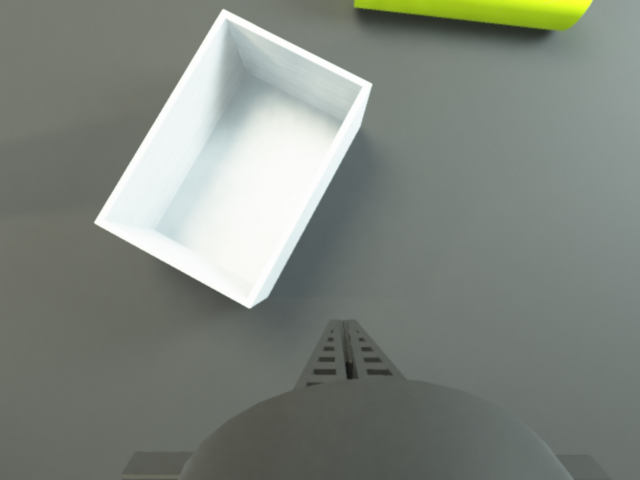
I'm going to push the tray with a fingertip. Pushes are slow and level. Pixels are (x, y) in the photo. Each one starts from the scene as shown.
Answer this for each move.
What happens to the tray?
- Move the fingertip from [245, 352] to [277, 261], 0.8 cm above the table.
It slides, and turns counterclockwise by about 10° (seen from above).
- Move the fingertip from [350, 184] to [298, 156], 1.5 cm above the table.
It slides, and turns counterclockwise by about 10° (seen from above).
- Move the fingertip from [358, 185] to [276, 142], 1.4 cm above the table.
It slides, and turns counterclockwise by about 20° (seen from above).
